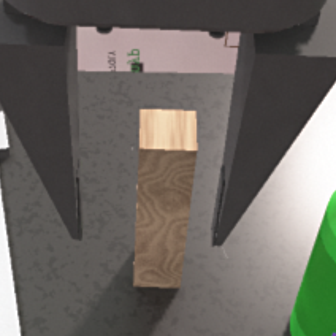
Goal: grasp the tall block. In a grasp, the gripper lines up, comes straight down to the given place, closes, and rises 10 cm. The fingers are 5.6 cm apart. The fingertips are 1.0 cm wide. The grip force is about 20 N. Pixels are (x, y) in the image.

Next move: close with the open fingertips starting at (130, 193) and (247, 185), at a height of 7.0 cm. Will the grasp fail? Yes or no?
No
